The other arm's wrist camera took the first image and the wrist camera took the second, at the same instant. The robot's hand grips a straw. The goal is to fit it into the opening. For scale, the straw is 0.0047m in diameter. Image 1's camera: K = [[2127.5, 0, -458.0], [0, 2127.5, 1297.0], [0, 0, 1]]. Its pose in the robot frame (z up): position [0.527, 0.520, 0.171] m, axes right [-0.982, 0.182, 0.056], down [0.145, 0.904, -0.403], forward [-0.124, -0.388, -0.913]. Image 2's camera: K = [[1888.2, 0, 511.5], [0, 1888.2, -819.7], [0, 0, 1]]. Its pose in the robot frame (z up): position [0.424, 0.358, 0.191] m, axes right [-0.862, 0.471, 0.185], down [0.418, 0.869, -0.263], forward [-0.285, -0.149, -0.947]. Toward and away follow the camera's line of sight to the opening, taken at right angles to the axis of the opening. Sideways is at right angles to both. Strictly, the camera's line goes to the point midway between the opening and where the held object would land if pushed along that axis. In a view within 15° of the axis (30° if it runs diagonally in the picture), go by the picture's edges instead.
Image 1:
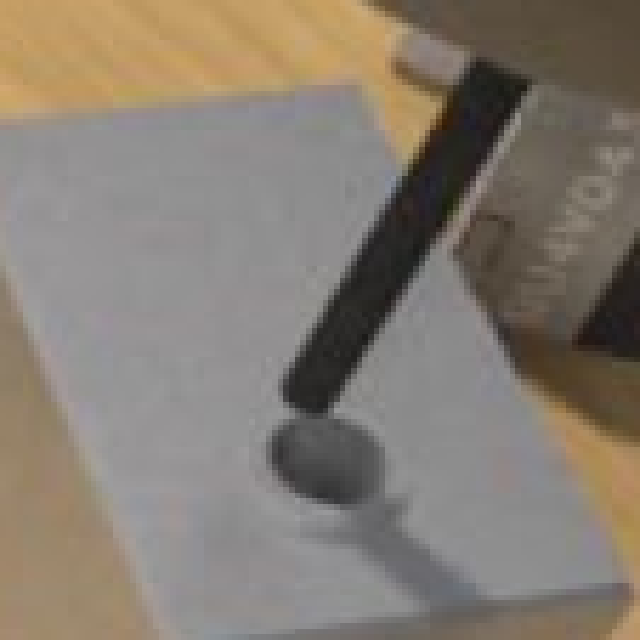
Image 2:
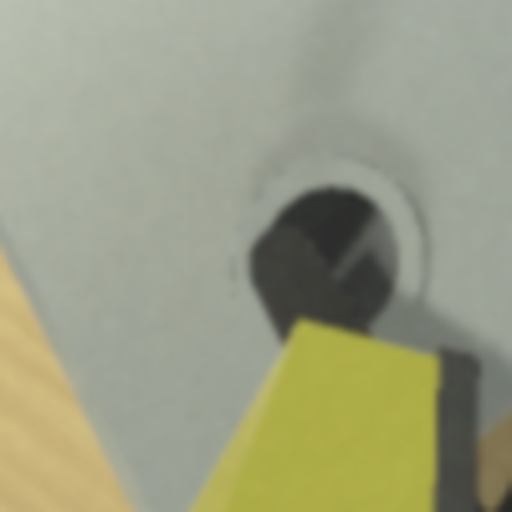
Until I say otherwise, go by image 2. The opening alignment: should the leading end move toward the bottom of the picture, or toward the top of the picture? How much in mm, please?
Down, 1.4 mm
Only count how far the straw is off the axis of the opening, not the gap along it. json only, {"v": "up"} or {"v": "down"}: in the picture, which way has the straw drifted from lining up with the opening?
{"v": "up"}
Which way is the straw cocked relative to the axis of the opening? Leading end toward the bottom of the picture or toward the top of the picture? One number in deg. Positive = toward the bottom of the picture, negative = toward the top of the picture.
0
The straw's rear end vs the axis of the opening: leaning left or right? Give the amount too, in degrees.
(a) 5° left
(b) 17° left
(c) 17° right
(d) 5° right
d
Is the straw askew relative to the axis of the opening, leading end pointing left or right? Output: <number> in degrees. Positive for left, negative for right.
5
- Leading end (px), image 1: [307, 394]
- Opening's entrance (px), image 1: [328, 459]
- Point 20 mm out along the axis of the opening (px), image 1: [432, 257]
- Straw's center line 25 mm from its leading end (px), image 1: [468, 128]
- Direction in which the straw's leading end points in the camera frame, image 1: [-0.14, 0.38, 0.92]
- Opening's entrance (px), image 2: [328, 264]
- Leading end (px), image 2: [281, 261]
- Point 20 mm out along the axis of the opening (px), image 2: [359, 354]
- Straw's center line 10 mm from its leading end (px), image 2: [304, 303]
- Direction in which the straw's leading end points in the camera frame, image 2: [-0.27, 0.26, 0.93]
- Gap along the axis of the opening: 4.3 mm
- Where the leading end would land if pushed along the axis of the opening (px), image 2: [276, 245]
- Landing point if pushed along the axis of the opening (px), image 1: [287, 435]
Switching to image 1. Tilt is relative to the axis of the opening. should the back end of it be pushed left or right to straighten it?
left
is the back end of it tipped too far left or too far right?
right
